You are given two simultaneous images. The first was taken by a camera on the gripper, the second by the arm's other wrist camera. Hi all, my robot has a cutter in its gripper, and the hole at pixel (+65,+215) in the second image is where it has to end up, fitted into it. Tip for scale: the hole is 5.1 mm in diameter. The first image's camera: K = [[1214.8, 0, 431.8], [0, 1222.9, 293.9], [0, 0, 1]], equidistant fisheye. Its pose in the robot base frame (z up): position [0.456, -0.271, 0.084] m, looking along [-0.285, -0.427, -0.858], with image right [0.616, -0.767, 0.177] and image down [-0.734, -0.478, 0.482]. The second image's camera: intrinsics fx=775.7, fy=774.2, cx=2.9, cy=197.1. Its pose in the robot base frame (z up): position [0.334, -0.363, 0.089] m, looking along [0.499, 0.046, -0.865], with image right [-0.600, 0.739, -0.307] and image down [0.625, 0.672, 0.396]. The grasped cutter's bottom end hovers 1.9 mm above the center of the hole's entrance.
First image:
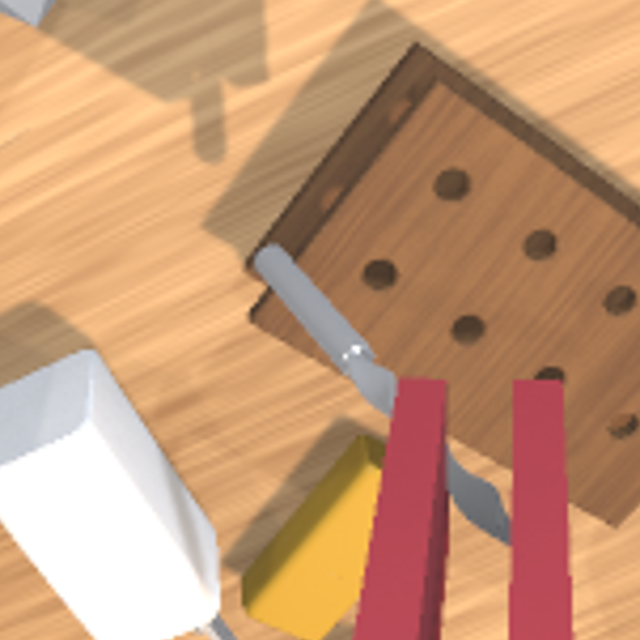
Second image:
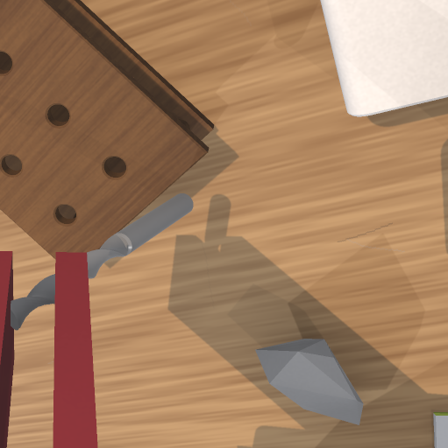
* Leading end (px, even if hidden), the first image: (268, 258)
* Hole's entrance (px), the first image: (452, 186)
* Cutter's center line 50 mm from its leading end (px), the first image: (443, 459)
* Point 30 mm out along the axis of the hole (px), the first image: (499, 286)
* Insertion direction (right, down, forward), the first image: [-0.18, -0.48, 0.86]
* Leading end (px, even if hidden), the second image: (184, 202)
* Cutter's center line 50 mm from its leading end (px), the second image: (59, 285)
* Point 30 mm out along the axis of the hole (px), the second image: (30, 276)
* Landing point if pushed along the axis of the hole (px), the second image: (185, 199)
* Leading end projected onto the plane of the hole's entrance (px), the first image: (268, 252)
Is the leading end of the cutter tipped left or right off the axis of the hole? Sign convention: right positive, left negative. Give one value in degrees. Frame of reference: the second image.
19
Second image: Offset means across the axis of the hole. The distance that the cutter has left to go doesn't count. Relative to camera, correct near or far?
Far
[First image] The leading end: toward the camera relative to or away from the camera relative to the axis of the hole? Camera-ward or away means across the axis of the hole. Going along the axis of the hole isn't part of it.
Away
